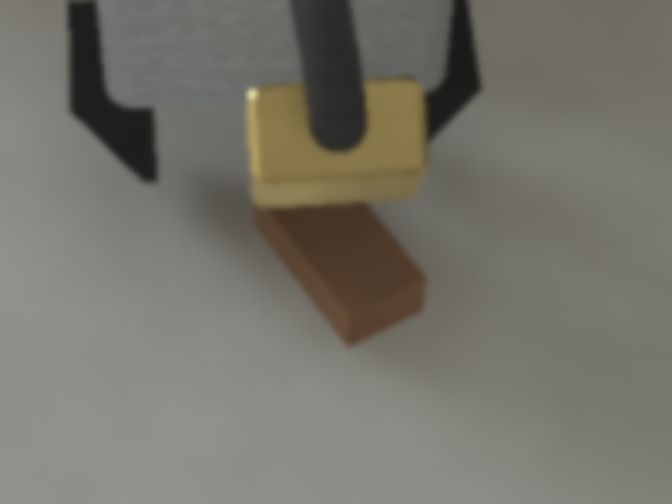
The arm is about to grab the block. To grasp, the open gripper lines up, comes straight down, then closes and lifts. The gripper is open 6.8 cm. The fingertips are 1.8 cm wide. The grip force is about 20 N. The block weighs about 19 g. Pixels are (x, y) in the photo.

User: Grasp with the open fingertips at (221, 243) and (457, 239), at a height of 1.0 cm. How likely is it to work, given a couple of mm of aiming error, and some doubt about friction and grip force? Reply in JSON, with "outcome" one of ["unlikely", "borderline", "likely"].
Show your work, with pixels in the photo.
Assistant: Way in: clear.
The fingers overlap it by 0.6 cm from their tips.
Width at the pads: 3.9 cm
Once gripped, the pads press on it head-on.
Weight: about 19 g
Center of mass: (337, 250), 0.2 cm horizontally from the middle of where it's gripped
The pads can hold that.
Answer: {"outcome": "likely"}
